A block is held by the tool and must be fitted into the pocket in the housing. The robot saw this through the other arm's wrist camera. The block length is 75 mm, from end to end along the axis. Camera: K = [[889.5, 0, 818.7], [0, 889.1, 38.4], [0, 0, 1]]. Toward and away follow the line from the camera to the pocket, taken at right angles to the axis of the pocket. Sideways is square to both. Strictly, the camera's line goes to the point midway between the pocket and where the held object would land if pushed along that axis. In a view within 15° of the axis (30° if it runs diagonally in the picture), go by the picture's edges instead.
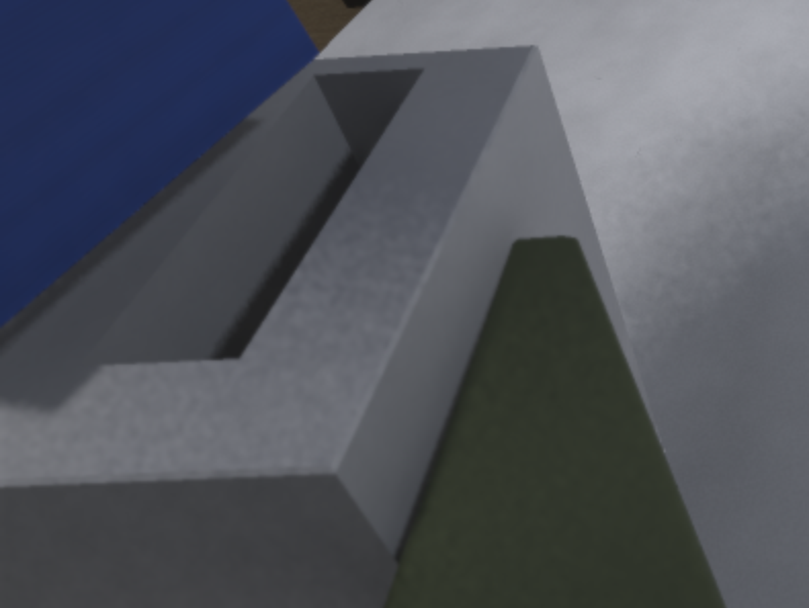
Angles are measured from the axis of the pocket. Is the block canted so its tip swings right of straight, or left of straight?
Right

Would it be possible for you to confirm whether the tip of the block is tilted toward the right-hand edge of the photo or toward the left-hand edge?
It is tilted toward the right-hand edge.

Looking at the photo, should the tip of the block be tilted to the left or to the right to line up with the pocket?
To the left.

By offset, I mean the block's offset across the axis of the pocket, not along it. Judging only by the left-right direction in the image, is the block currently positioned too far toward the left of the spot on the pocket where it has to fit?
Yes

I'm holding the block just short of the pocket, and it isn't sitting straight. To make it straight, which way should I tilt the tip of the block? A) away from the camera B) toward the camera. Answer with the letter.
A

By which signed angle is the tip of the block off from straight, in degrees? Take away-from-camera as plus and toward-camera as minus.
-7°

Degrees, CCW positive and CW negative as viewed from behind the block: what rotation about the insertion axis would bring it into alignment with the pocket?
12°
